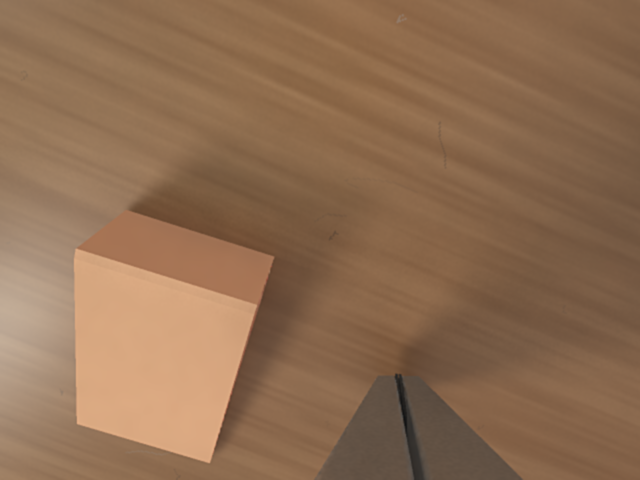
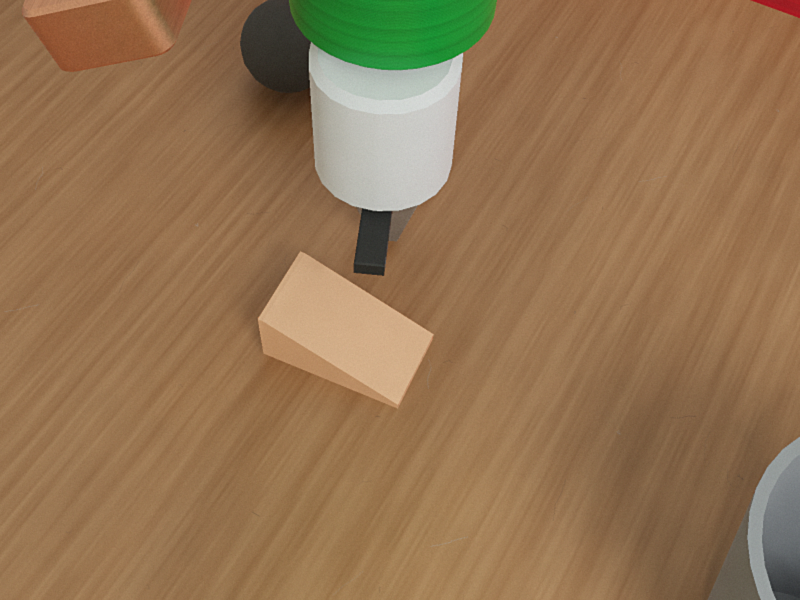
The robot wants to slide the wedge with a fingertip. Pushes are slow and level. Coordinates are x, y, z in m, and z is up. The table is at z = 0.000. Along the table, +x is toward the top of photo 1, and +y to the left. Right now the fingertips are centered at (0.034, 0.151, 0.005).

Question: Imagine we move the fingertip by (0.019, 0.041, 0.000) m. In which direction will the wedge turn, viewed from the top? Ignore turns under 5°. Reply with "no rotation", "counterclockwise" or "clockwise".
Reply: counterclockwise
